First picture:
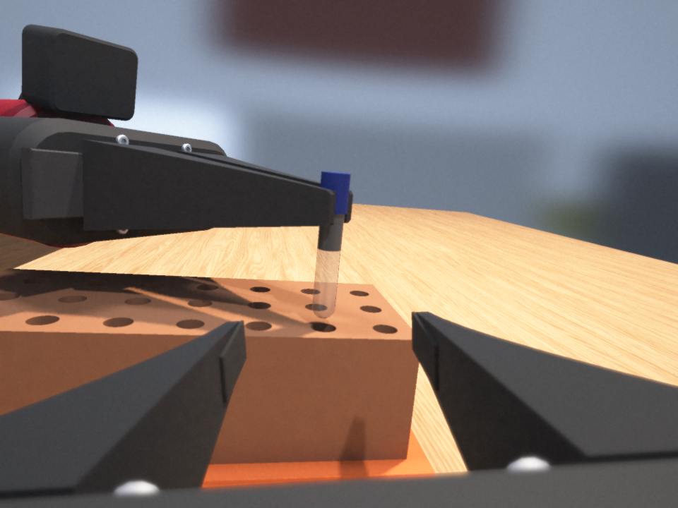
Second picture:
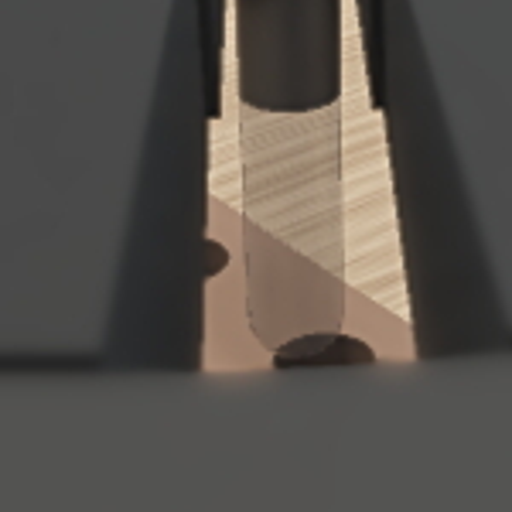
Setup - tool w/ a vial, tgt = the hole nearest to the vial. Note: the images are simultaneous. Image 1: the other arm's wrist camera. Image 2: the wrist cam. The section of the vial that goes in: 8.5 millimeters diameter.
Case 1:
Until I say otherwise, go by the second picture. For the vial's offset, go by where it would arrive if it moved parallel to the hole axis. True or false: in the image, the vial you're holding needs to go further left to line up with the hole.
False
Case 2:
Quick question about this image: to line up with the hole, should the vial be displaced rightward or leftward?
It should be displaced rightward.
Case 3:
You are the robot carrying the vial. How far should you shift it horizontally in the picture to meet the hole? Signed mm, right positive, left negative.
+2 mm
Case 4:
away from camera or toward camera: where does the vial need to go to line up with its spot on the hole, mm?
away from camera, 2 mm
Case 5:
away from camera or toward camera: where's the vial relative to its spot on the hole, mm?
toward camera, 2 mm
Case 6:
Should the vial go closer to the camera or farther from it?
Farther
